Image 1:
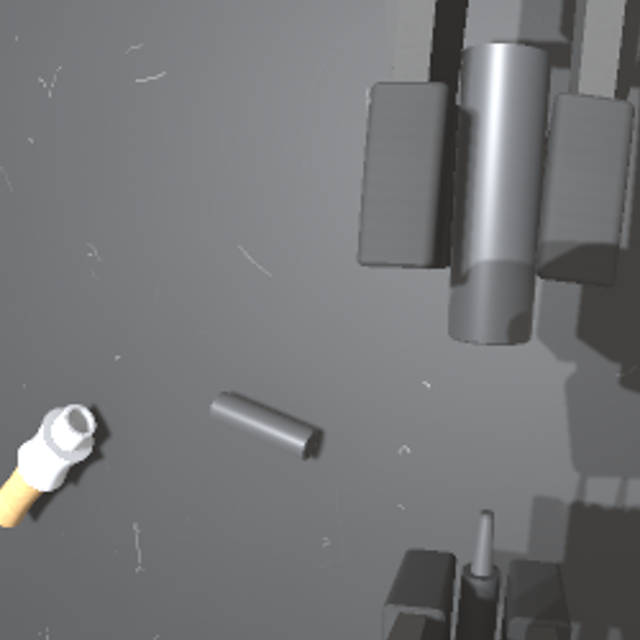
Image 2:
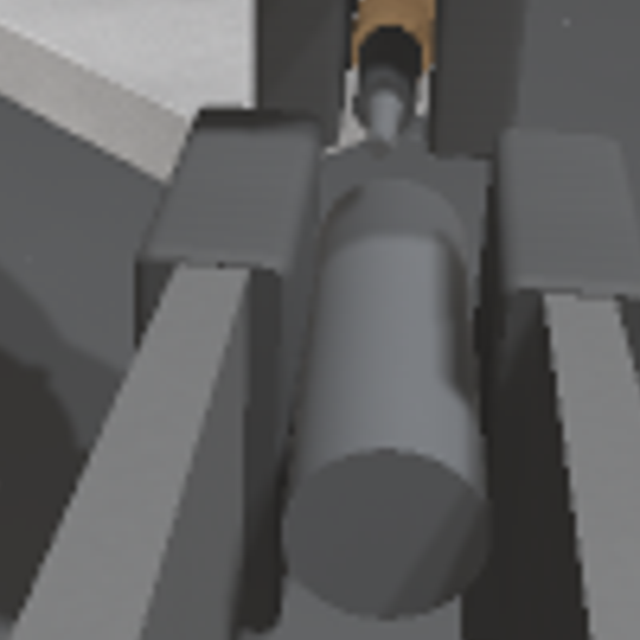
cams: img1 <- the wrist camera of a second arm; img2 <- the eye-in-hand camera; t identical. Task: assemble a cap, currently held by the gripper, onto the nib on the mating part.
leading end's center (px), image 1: (489, 337)
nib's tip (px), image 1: (487, 512)
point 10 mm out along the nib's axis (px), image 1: (493, 446)
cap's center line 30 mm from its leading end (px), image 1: (503, 105)
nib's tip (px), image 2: (379, 148)
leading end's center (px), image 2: (391, 245)
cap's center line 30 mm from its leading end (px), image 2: (387, 466)
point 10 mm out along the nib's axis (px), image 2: (373, 196)
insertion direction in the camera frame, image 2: [0.01, -0.38, 0.92]
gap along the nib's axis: 25.7 mm
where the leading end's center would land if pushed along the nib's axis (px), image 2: (403, 113)
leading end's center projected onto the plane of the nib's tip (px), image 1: (472, 520)
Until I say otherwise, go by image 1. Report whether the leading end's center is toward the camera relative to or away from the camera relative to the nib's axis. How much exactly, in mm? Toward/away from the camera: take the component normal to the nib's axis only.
toward, 3.5 mm
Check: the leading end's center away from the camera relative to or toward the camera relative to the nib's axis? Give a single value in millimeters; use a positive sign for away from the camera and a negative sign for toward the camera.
-3.5
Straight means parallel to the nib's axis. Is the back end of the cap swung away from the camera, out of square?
No
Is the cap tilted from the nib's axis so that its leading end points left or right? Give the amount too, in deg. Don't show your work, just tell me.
right, 2°
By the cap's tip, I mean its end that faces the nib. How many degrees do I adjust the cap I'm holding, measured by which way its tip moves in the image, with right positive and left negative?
-2°
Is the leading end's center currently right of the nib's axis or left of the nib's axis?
left
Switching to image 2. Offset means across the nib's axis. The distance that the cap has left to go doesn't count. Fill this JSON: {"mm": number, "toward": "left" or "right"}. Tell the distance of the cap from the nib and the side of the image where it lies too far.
{"mm": 1.7, "toward": "right"}
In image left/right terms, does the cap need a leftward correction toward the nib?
Yes
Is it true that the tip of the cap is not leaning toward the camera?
Yes
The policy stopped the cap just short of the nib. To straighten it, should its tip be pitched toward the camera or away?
Its tip should be pitched toward the camera.
